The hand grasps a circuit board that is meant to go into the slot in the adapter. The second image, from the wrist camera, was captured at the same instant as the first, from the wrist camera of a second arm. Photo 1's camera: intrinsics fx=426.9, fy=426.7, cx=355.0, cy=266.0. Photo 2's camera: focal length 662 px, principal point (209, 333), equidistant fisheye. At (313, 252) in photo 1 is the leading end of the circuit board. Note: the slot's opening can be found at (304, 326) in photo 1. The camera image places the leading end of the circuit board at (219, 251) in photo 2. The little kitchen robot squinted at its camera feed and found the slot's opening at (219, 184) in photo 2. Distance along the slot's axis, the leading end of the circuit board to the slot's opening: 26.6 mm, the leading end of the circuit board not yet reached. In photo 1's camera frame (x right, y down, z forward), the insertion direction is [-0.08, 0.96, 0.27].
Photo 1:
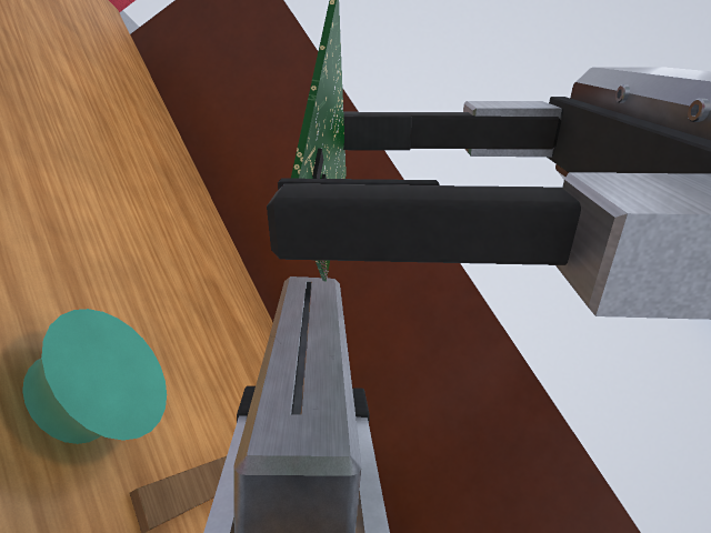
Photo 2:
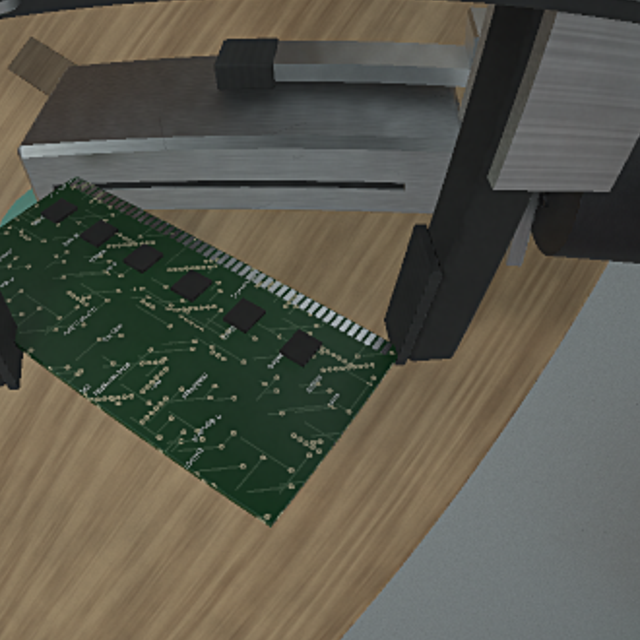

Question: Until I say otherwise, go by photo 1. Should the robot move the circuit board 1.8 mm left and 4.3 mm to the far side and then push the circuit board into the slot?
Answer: No. Swing the circuit board's back end 8.1° left and 27.9° to the near side, pivoting on its leading end. Turn it 7.5° counterclockwise, as seen from its back end. Then make that move, and guide it straight in.
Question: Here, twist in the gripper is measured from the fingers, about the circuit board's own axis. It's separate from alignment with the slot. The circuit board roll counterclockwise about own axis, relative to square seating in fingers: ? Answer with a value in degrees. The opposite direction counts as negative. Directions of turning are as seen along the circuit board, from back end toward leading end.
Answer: -4.0
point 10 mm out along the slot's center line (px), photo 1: (305, 298)
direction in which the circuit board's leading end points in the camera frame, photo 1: [-0.17, 0.96, -0.22]
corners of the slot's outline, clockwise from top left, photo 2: (58, 185), (396, 183), (396, 189), (60, 191)
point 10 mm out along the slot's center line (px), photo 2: (213, 209)
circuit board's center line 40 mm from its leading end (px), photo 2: (99, 358)
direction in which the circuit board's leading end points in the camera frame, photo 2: [0.61, -0.59, 0.52]
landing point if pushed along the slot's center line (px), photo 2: (234, 178)
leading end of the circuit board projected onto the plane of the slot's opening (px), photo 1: (309, 331)
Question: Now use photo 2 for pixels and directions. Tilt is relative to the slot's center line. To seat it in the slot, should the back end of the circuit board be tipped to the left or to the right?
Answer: right
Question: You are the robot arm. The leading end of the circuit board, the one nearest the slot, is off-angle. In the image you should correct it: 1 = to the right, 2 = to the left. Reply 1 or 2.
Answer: 2
